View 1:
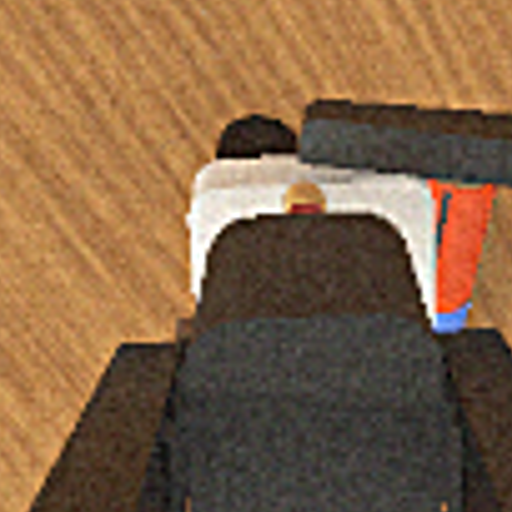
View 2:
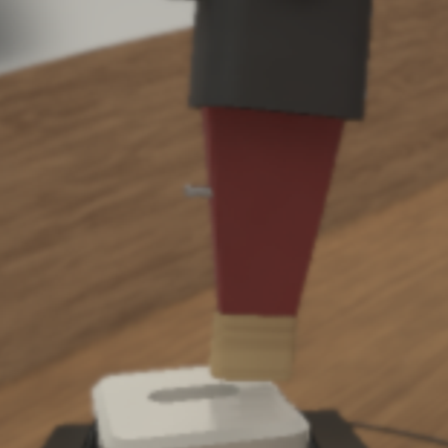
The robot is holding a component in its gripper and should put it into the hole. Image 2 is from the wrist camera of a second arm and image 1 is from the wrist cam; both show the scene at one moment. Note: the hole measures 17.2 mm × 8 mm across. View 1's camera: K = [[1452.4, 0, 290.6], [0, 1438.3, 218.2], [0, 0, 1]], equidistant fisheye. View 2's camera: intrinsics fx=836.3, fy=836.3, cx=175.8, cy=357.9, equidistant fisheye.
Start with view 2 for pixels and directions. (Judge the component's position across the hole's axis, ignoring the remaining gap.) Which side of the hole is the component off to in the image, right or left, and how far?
Right, 10.5 mm
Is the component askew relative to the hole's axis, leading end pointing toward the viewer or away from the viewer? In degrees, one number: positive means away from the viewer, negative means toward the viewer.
-2
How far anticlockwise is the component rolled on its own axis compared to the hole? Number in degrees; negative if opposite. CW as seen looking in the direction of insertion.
0
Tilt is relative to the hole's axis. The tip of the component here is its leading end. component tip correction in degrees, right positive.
7
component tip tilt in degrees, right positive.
-7
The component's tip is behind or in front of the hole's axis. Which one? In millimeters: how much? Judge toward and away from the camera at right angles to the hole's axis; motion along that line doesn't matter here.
1.2 mm behind
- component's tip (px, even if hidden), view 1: x=305, y=229
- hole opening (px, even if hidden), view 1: x=302, y=285
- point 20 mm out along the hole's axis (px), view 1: x=305, y=339
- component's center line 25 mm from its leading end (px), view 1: x=307, y=272
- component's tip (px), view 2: x=250, y=376
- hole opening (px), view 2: x=194, y=392
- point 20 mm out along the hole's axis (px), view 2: x=188, y=285
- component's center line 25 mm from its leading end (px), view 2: x=263, y=241
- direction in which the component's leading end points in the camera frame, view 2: [-0.07, 0.96, 0.25]
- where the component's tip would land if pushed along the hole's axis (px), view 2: x=251, y=388
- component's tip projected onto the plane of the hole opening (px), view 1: x=305, y=224
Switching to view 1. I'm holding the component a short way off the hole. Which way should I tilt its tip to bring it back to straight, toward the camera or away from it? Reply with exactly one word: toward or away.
toward
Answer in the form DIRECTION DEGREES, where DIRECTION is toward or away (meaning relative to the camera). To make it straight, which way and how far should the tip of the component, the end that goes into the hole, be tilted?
toward 7
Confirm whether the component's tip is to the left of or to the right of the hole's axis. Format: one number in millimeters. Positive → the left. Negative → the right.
-1.0
